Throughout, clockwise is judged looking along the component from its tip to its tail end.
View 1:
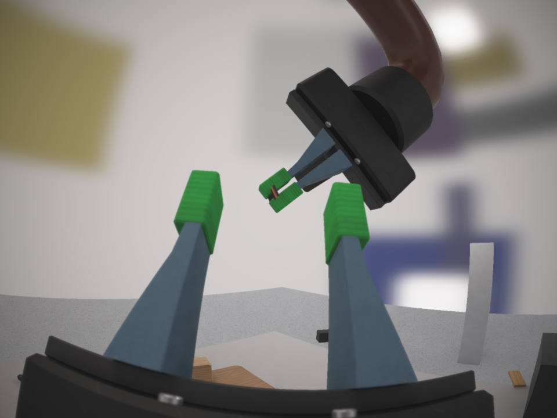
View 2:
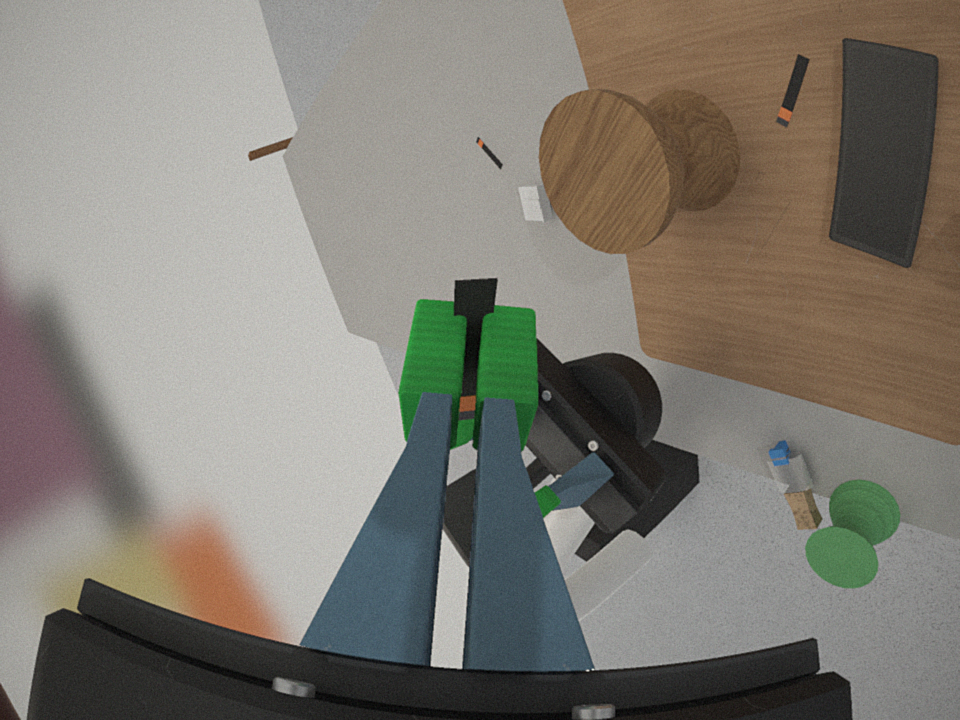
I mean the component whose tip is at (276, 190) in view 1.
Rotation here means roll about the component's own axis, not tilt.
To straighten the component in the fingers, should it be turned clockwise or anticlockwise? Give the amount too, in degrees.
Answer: Anticlockwise, 13°
